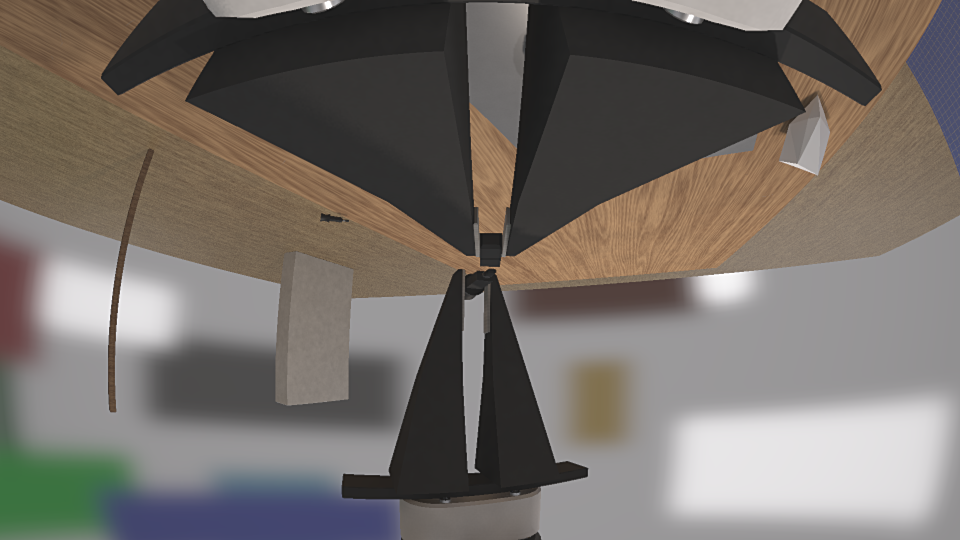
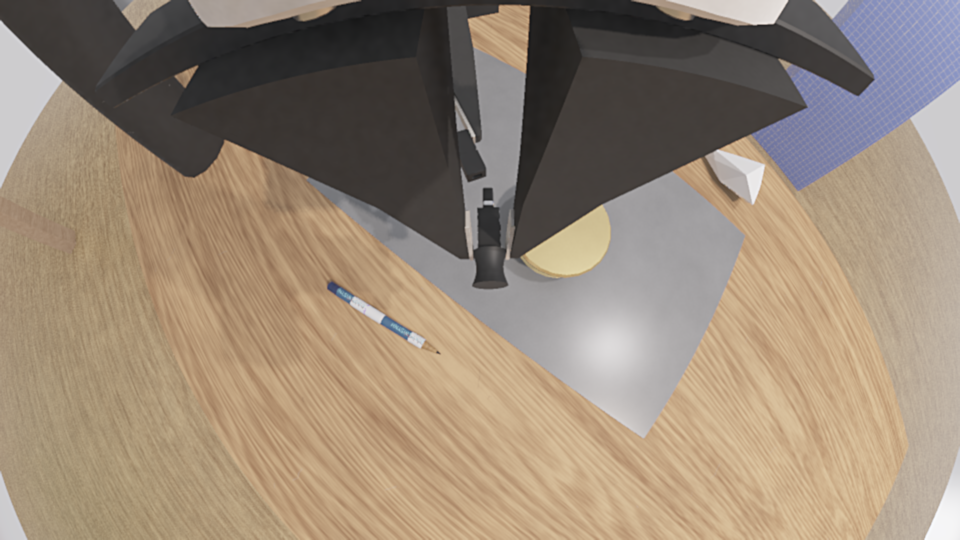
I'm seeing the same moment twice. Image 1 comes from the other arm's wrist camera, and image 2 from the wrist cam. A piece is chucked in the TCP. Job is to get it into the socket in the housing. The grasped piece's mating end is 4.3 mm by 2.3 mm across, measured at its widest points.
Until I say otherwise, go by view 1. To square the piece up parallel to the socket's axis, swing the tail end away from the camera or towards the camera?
Away
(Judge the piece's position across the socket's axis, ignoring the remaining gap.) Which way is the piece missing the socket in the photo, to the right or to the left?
It's missing it to the right.
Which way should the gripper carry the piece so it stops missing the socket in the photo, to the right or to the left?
It should carry it to the left.
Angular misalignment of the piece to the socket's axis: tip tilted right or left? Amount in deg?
Right, 20 degrees
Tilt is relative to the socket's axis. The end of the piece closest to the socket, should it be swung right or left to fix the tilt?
It should be swung left.
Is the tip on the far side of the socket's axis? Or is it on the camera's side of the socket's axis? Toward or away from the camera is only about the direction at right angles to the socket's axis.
Camera's side
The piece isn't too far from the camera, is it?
No, it isn't.
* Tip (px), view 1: [492, 270]
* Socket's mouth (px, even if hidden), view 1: [490, 259]
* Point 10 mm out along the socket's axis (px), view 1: [489, 266]
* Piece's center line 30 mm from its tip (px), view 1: [471, 285]
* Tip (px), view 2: [487, 188]
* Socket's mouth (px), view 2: [477, 176]
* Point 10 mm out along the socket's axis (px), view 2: [486, 196]
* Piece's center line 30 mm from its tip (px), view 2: [489, 261]
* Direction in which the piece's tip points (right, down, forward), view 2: [-0.02, -0.95, 0.31]
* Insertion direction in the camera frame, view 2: [-0.36, -0.89, 0.28]
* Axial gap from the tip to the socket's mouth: 8.4 mm
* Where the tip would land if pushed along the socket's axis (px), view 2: [480, 172]
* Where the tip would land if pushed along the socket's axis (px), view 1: [492, 265]
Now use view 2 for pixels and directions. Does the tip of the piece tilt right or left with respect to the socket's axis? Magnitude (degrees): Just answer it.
Right, 20 degrees
